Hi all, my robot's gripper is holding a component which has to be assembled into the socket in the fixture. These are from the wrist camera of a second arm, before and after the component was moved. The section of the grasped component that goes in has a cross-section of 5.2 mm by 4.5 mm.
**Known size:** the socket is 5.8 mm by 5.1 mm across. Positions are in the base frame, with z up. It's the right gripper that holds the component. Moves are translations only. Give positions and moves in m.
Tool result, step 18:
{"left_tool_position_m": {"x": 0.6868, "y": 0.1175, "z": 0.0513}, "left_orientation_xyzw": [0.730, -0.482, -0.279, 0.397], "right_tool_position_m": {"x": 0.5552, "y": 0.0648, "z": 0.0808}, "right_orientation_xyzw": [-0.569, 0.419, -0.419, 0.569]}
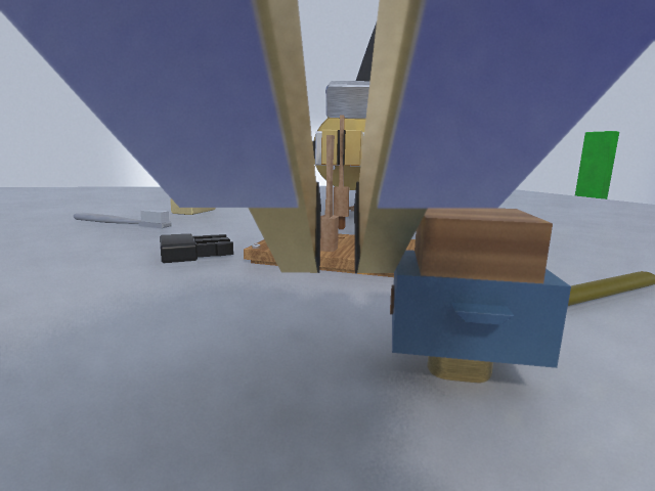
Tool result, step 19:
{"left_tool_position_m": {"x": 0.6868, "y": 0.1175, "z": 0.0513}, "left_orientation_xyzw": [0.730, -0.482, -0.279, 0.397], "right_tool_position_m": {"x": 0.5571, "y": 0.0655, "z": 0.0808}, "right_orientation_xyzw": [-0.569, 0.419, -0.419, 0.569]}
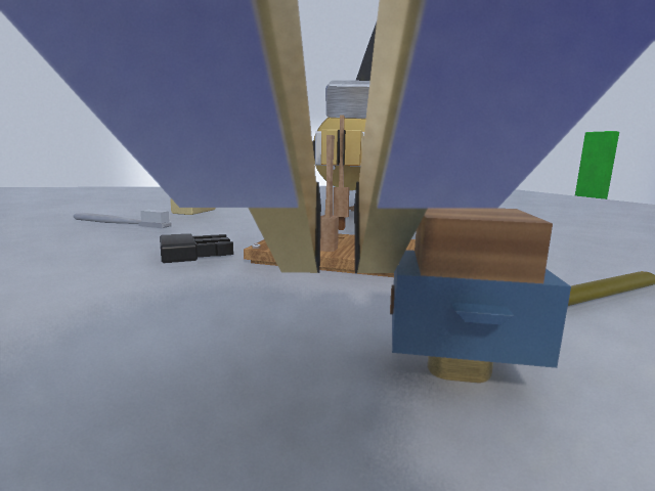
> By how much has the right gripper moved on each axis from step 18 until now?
{"x": 0.0019, "y": 0.0007, "z": 0.0000}

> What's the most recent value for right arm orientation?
[-0.569, 0.419, -0.419, 0.569]
